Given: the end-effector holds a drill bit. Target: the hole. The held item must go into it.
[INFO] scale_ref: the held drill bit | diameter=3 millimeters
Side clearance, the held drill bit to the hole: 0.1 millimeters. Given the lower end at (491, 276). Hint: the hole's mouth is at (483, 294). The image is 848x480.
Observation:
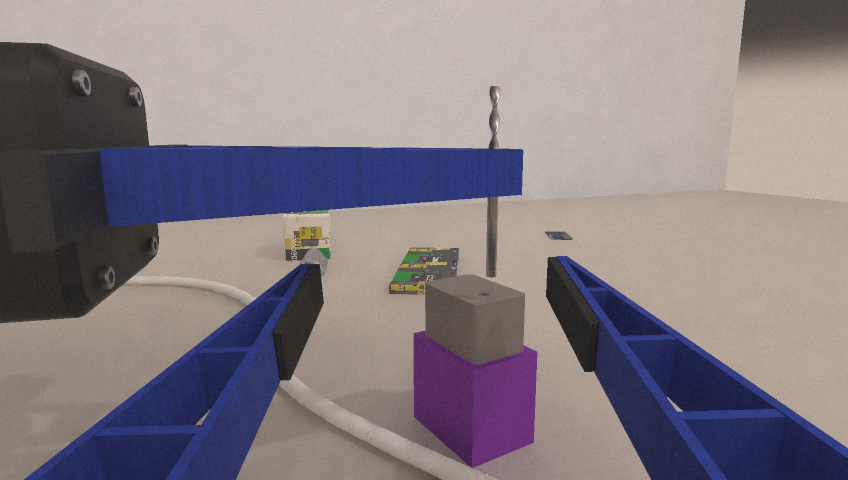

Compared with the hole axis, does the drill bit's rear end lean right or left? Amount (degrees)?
0 degrees
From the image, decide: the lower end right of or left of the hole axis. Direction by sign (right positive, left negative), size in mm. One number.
+2
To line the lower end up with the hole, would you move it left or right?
Left
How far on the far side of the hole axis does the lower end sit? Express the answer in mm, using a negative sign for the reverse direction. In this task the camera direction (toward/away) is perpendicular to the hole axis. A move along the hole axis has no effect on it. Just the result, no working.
-5
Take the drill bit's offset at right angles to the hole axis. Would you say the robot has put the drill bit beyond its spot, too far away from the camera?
No
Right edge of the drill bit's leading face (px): (496, 276)
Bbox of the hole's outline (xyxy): [478, 292, 488, 295]
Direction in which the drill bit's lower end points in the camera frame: [0.00, 0.98, 0.19]
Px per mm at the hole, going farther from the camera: 1.0
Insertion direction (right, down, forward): [0.00, 0.98, 0.19]
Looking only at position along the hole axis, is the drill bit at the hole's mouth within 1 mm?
No
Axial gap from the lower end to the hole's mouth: 7 mm
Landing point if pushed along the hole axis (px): (490, 298)
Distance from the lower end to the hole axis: 5 mm
